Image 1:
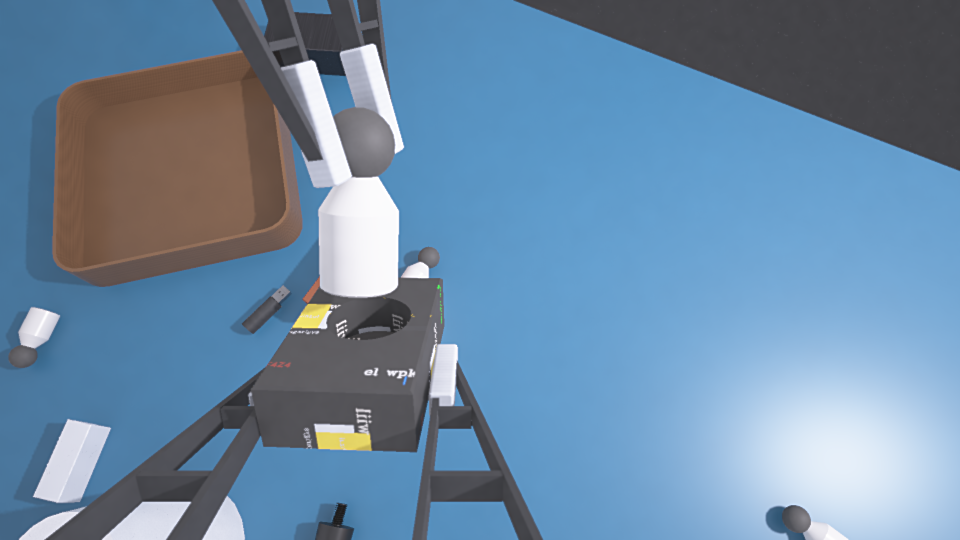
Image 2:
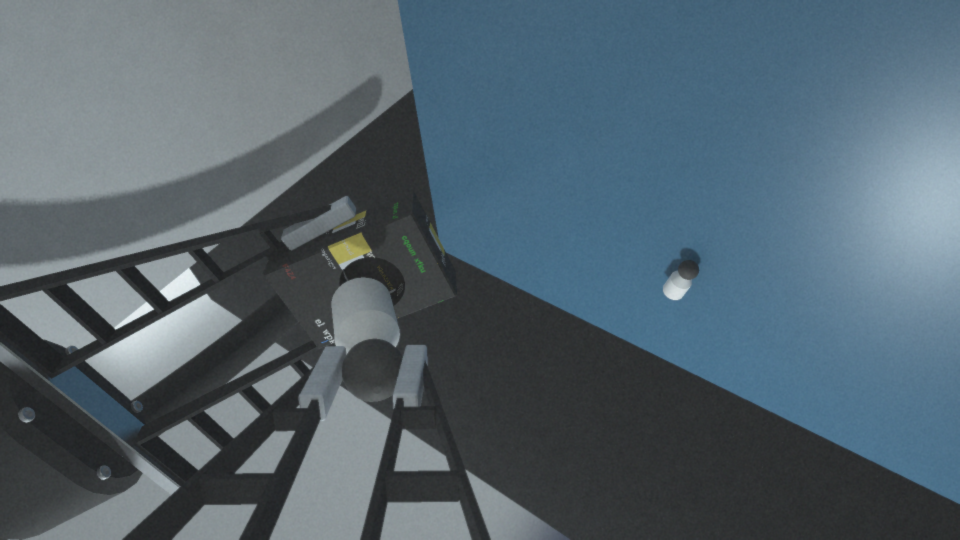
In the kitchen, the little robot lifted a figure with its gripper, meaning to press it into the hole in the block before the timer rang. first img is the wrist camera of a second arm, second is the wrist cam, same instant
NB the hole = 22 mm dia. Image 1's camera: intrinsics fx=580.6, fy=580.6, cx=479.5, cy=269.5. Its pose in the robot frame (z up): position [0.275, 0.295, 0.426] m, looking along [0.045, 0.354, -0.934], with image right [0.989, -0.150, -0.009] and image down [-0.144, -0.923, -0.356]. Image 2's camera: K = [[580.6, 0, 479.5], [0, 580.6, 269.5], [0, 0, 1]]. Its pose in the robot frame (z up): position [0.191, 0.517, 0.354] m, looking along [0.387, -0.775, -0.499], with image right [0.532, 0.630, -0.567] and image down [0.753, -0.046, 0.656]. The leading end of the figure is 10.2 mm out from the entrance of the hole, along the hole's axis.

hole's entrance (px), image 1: (369, 317)
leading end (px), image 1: (359, 286)
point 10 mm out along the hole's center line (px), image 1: (365, 283)
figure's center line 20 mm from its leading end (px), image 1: (359, 207)
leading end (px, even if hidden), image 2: (361, 302)
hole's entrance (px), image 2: (372, 285)
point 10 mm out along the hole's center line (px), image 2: (369, 302)
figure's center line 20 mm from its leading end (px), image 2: (368, 338)
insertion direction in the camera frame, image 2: [-0.07, -0.53, 0.85]
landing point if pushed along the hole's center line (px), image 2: (364, 285)
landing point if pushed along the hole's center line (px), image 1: (362, 321)
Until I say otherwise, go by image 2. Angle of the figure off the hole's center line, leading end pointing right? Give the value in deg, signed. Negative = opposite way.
-11
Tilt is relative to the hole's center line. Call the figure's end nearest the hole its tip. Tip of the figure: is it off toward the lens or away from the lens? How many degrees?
Away from the lens, 5°
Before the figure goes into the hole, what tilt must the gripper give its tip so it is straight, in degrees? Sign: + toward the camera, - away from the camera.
+5°
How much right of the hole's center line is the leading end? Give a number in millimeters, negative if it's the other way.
-2.5
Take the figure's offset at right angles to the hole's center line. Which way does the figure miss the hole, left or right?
left
